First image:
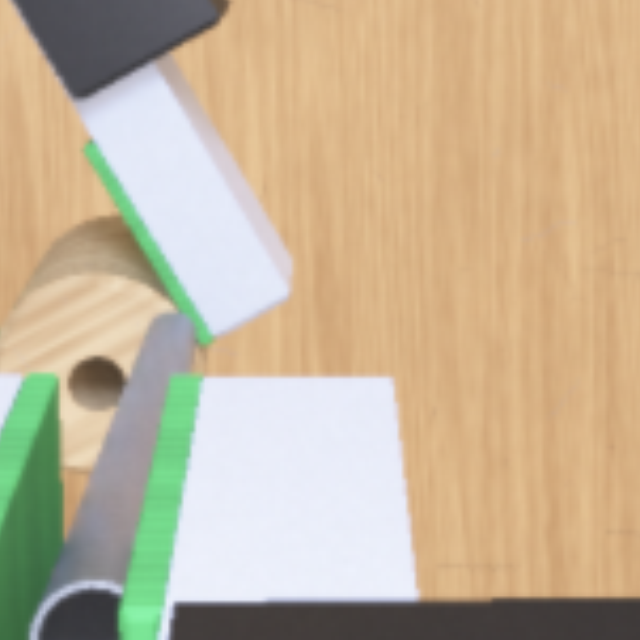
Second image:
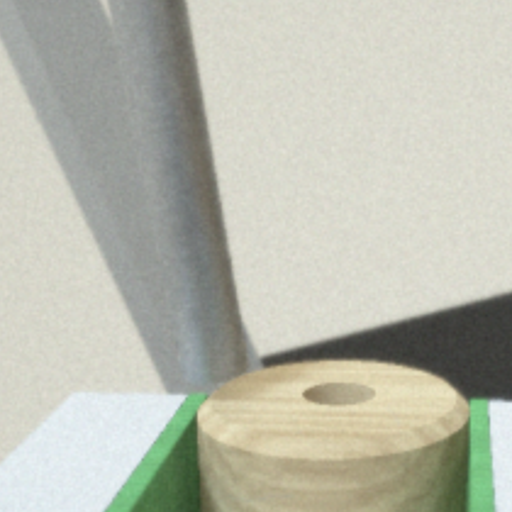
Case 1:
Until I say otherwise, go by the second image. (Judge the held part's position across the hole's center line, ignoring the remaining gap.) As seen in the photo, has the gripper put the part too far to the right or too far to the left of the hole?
It has put it too far to the left.
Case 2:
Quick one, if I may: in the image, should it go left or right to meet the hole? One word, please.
right
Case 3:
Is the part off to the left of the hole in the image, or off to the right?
It's off to the left.
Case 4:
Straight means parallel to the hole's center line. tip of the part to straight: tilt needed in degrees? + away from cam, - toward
-5°
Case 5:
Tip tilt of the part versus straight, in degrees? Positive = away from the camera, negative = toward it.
+5°
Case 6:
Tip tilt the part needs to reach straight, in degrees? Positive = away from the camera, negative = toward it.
-5°
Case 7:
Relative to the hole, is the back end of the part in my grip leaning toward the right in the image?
No
